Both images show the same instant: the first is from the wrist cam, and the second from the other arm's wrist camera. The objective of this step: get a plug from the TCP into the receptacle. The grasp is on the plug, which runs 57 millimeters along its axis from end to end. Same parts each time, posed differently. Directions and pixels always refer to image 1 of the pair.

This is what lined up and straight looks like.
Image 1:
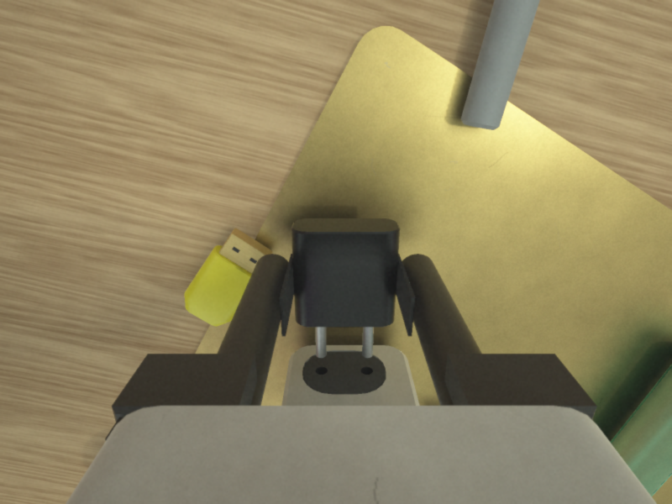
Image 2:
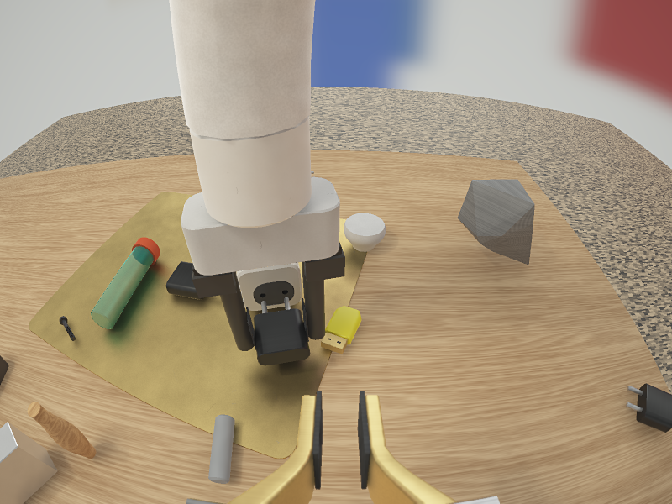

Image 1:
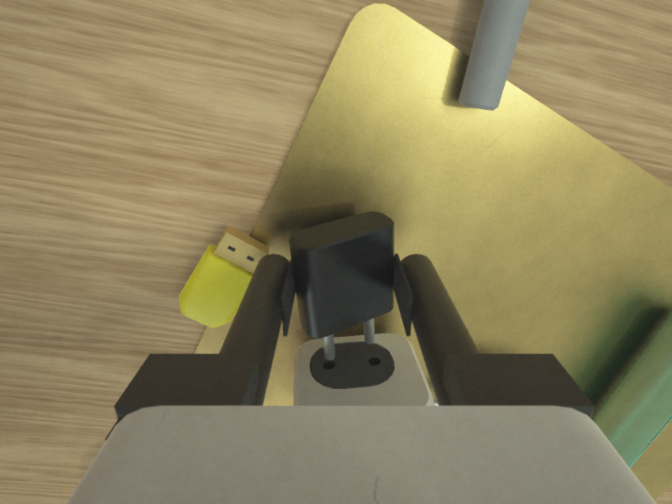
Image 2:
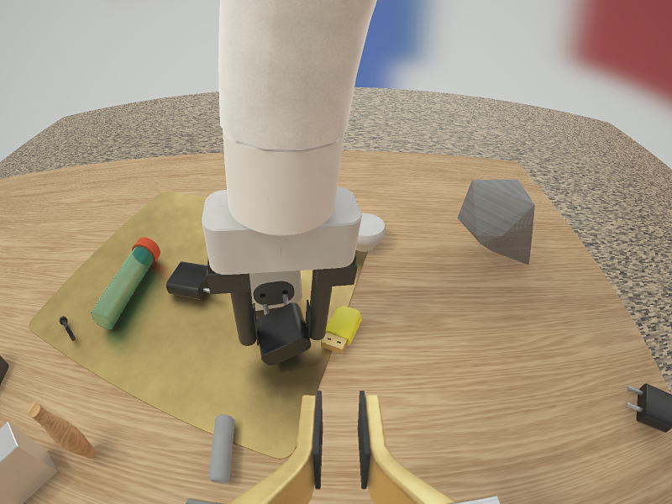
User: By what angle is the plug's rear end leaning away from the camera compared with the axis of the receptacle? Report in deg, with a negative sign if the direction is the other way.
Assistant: -4

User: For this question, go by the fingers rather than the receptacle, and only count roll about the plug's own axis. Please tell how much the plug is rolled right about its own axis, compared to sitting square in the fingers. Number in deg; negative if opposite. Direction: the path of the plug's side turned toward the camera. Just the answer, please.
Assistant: 27

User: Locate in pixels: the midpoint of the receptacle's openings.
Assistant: [351, 363]

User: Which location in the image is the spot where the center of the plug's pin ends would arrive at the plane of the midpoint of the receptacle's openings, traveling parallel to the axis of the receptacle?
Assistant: [350, 355]

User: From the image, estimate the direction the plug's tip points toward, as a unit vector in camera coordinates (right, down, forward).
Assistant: [0.07, 0.87, 0.49]
